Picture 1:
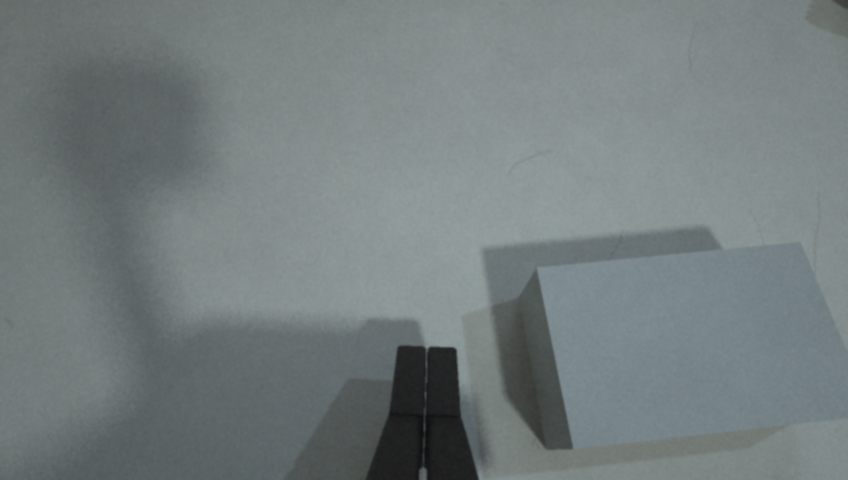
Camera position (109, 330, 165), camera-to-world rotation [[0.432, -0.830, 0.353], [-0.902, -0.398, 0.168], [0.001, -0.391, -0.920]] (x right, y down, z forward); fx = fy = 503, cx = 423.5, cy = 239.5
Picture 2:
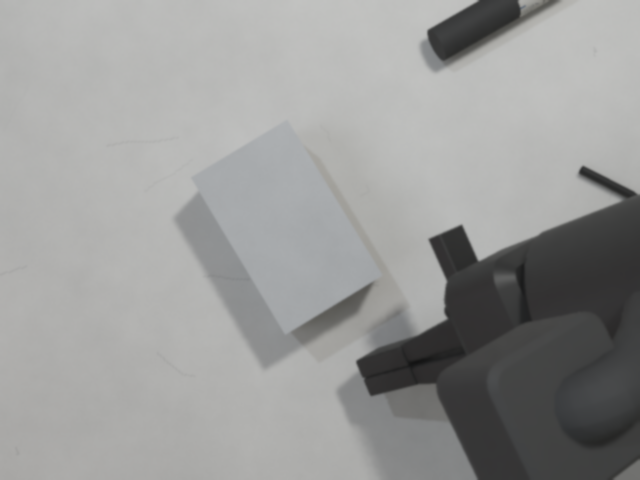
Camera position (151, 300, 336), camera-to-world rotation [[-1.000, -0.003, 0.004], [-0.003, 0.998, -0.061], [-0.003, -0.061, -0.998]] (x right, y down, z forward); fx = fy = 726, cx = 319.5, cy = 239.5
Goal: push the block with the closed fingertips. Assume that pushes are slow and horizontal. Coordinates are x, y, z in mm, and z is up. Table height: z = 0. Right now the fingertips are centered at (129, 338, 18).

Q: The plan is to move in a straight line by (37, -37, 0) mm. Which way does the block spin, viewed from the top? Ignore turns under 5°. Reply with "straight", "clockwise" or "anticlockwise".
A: clockwise

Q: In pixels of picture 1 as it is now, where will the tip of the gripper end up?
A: (590, 313)

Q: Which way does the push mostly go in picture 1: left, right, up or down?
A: right

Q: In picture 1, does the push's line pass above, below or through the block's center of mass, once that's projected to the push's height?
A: Above it
